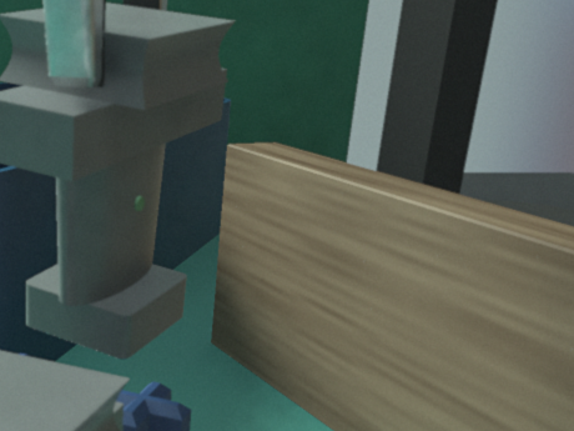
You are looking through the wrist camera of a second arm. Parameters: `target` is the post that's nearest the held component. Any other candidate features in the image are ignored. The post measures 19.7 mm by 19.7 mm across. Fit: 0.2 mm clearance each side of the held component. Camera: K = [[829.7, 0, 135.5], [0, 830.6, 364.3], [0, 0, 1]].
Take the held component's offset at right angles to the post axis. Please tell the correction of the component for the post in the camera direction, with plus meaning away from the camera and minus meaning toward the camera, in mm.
-1.0 mm
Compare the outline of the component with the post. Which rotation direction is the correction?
Counterclockwise
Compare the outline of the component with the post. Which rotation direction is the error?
Clockwise
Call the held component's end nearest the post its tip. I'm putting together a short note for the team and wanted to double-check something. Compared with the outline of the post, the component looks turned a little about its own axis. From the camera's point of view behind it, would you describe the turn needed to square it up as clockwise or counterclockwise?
Counterclockwise
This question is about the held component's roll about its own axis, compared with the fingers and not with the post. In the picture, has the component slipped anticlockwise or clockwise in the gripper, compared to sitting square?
clockwise
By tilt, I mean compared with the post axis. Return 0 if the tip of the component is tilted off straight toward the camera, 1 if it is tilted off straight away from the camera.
1
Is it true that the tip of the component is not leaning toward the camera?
Yes
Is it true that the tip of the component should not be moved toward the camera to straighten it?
No
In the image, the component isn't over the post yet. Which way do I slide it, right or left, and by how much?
Right, 8.1 mm
